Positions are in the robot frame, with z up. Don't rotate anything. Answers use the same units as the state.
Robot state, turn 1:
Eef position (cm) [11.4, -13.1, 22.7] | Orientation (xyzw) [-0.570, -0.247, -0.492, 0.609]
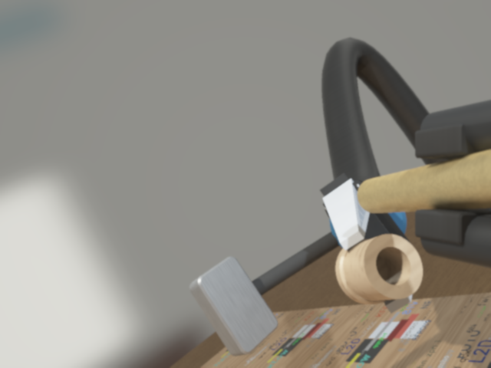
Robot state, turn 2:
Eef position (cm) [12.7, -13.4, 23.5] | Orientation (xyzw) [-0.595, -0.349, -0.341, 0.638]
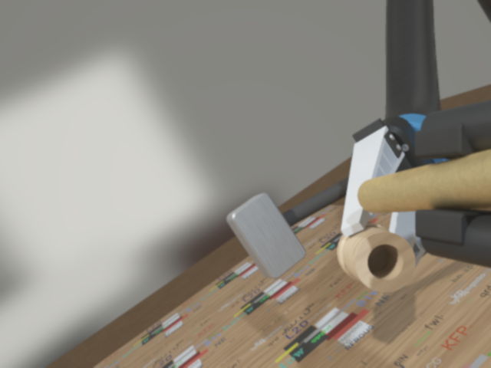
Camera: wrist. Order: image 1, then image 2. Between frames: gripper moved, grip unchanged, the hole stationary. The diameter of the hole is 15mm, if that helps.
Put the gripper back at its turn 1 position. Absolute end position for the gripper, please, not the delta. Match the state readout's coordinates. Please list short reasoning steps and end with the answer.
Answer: Now at [12.7, -13.4, 23.5]
Move by [-1.3, 0.3, -0.8]
x: 12.7 - 1.3 = 11.4
y: -13.4 + 0.3 = -13.1
z: 23.5 - 0.8 = 22.7
=> [11.4, -13.1, 22.7]
